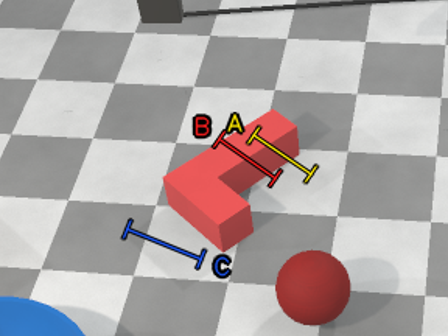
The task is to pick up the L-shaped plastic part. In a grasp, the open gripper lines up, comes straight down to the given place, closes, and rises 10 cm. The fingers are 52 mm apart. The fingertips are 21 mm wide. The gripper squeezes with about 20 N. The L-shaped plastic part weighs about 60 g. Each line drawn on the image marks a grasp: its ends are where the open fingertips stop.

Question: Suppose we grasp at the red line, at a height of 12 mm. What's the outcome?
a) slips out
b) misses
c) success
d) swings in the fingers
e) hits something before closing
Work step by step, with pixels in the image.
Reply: Open fingertips: (219, 139) and (275, 178)
Way in: clear.
The fingers overlap it by 13 mm from their tips.
Width at the pads: 24 mm
Once gripped, the pads press on it head-on.
Weight: about 60 g
Center of mass: (229, 178), 20 mm horizontally from the middle of where it's gripped
The pads can hold that.
Answer: c
